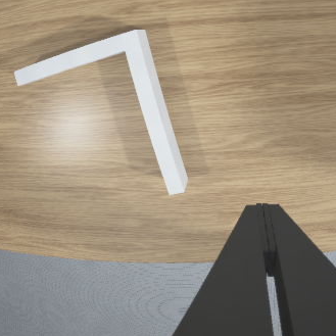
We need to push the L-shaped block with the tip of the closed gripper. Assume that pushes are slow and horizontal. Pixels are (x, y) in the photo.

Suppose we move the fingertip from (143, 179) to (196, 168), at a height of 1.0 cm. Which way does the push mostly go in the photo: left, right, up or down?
right

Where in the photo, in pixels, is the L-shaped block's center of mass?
(117, 88)

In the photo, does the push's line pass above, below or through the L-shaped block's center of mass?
Below it

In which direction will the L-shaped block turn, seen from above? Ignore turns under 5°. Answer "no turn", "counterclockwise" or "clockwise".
counterclockwise
